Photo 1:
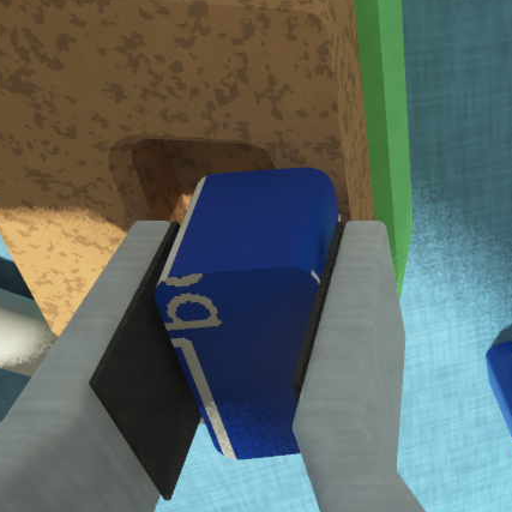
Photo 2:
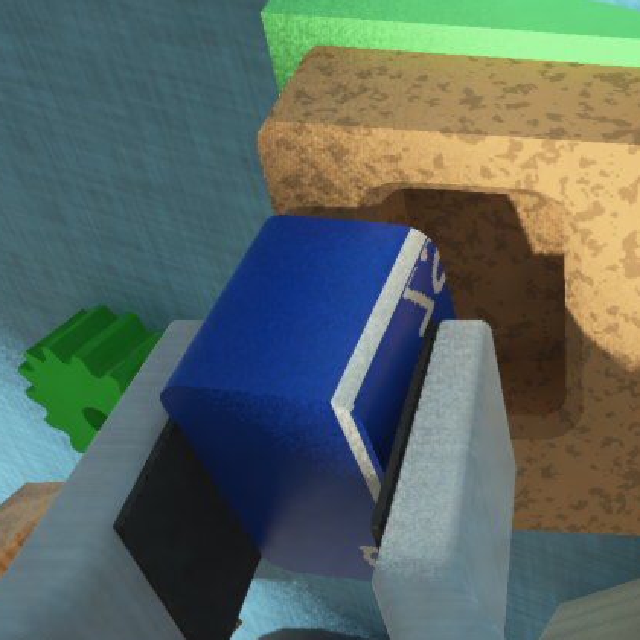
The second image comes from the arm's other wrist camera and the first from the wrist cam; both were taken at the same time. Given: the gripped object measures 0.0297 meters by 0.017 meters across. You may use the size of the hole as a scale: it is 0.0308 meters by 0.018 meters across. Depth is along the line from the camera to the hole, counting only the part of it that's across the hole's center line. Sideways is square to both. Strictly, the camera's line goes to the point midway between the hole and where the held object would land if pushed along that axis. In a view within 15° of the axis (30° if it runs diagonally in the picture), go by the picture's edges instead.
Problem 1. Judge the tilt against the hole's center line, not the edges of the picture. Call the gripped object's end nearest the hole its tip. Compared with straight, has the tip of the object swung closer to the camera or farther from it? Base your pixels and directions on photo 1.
farther

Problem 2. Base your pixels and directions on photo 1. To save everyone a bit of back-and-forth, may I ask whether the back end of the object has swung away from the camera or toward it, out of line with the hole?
Toward

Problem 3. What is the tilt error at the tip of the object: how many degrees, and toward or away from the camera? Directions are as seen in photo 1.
8.9° away from the camera

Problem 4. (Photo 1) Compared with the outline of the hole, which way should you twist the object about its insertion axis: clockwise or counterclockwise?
Twist it clockwise.

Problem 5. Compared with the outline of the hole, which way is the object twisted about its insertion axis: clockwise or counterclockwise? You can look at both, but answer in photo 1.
It's twisted counterclockwise.

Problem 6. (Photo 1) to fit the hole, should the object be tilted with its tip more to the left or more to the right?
right

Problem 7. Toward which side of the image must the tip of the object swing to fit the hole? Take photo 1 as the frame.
Right

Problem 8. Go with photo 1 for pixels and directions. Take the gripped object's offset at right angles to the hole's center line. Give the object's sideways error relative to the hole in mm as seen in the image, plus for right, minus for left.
+8.9 mm

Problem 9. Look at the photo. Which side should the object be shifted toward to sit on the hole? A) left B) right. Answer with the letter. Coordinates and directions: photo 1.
A

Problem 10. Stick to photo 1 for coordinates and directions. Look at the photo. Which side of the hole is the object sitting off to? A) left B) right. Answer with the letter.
B
